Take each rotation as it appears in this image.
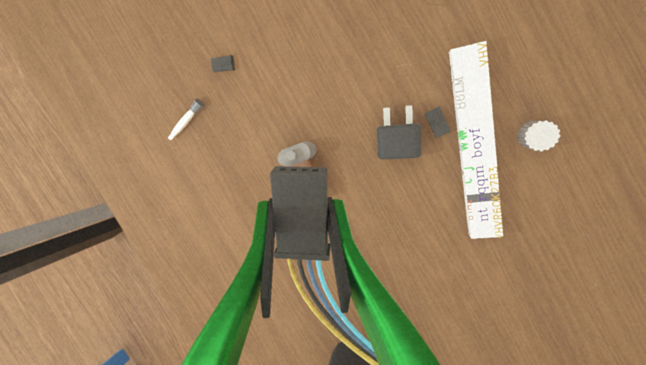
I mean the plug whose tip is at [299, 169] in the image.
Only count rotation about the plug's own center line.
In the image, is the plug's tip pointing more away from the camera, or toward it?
Toward
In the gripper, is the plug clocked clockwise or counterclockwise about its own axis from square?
Clockwise
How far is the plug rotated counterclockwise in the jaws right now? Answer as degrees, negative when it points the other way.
-11
